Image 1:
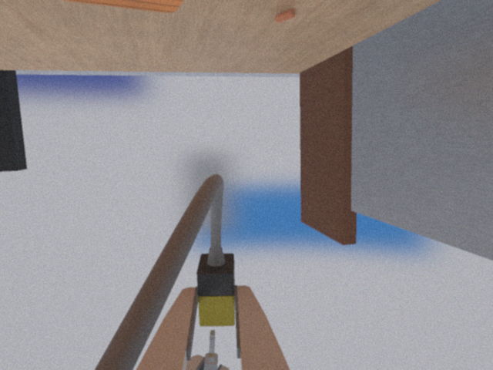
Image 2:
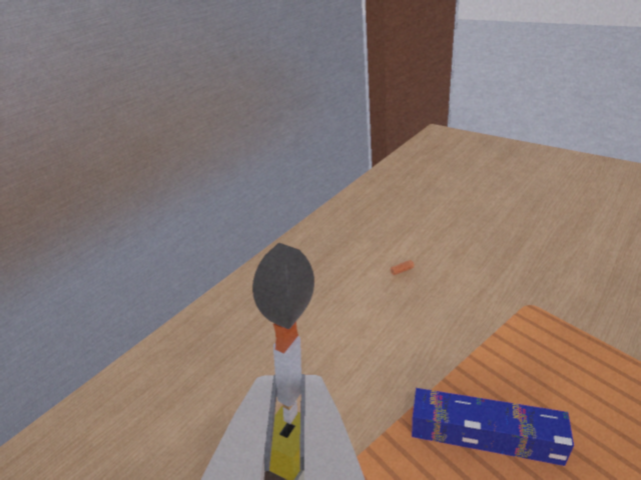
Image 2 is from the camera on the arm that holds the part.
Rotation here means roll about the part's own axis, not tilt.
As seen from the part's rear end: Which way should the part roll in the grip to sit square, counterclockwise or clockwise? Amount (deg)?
counterclockwise, 31°
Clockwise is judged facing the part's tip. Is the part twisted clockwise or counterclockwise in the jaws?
counterclockwise
